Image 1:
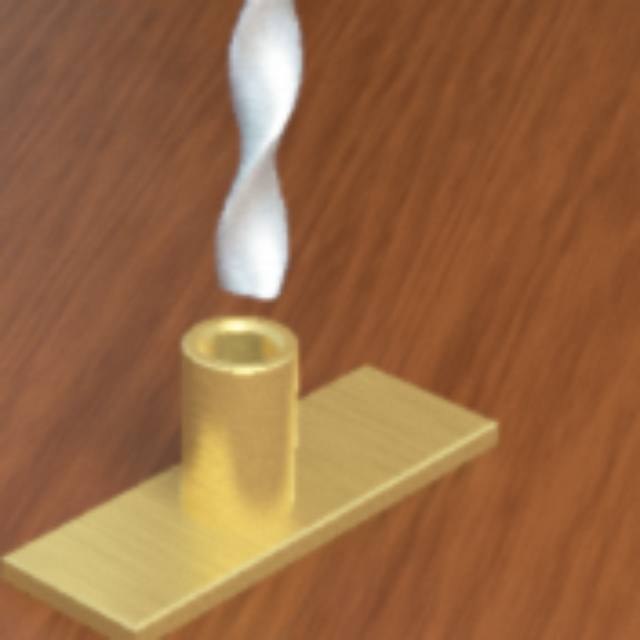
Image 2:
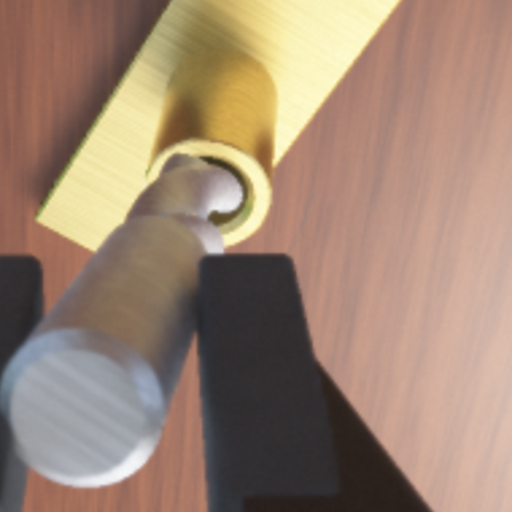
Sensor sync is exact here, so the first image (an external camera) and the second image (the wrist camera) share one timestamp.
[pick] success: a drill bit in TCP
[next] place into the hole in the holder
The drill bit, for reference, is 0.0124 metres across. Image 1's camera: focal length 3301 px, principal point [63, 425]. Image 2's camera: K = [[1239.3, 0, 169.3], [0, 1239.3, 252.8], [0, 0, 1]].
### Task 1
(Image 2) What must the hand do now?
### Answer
Tilt the drill bit's rear end 4° right and 20° to the far side, pivoting on its leading end. Shift the drill bit 0.9 mm right and 6.2 mm to the far side. Then push it straight in.
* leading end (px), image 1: [248, 292]
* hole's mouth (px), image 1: [240, 341]
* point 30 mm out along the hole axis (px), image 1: [244, 183]
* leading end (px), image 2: [202, 182]
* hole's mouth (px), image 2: [206, 196]
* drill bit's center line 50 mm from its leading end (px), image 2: [157, 266]
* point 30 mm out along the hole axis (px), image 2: [187, 313]
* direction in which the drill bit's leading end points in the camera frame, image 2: [0.12, -0.24, 0.96]
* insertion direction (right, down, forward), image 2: [0.11, -0.56, 0.82]
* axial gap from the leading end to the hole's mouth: 6.4 mm
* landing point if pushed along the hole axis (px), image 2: [205, 160]
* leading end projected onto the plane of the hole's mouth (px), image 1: [247, 324]
